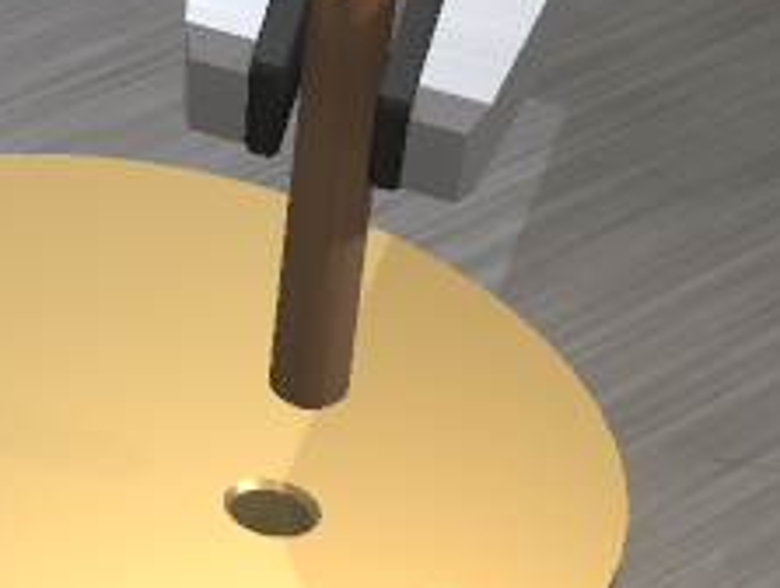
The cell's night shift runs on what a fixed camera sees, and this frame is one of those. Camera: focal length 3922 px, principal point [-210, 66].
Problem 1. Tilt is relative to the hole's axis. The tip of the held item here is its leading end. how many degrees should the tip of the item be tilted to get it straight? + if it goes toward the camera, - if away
+4°
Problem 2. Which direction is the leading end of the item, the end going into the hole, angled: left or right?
right
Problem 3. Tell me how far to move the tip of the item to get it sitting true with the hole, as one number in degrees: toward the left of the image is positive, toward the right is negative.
3°
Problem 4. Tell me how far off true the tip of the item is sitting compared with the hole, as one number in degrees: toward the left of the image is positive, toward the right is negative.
-3°
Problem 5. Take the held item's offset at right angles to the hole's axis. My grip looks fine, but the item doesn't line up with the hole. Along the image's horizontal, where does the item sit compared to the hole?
To the right of it.
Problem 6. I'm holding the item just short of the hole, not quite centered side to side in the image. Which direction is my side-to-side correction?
Leftward.
